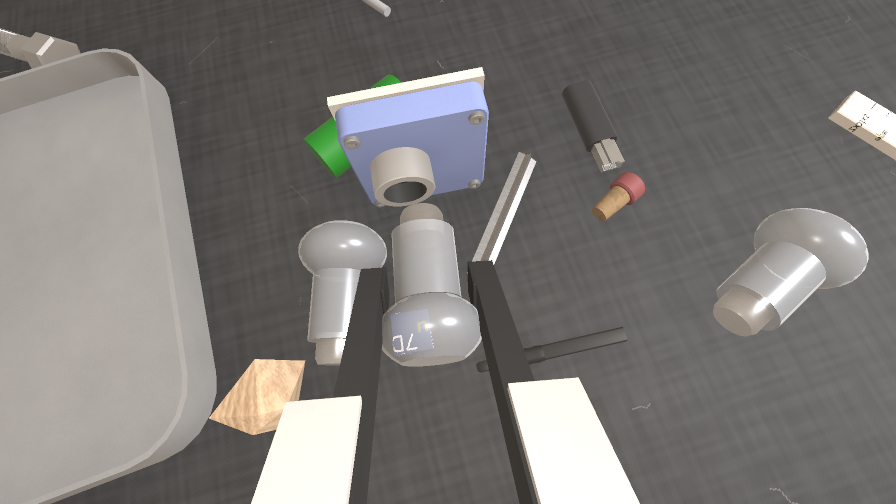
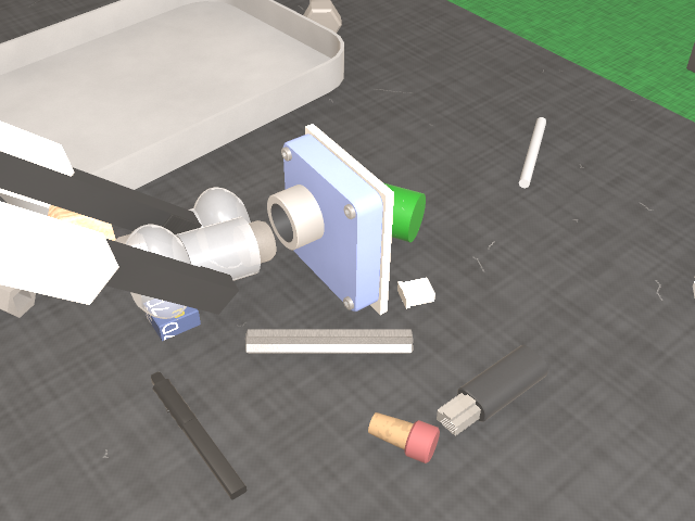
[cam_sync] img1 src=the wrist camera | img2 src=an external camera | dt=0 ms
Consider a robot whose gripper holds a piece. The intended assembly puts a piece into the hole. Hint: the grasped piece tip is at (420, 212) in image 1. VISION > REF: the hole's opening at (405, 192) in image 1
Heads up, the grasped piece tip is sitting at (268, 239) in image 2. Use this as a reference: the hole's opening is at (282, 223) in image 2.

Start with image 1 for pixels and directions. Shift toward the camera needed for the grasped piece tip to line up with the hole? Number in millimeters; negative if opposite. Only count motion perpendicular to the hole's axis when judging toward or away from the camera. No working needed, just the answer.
0.8
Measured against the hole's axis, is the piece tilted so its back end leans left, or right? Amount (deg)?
Left, 5°
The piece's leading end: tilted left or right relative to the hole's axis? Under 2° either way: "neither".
Right
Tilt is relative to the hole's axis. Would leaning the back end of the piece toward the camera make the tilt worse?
Yes
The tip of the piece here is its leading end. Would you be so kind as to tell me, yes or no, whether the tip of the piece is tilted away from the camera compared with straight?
Yes
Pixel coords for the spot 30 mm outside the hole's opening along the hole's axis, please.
(416, 253)
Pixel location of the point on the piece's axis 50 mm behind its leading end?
(430, 322)
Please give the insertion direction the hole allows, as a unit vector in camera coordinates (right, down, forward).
[-0.20, -0.93, 0.31]
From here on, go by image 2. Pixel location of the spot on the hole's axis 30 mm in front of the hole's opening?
(226, 247)
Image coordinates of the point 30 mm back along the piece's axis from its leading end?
(207, 257)
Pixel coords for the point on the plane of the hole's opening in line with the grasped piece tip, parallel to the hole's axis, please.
(287, 230)
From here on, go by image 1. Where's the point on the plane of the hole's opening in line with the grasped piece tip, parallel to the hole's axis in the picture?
(416, 191)
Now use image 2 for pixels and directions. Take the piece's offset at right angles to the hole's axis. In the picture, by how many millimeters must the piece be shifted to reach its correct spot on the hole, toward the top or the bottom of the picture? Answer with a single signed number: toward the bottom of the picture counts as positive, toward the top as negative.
-4.4 mm
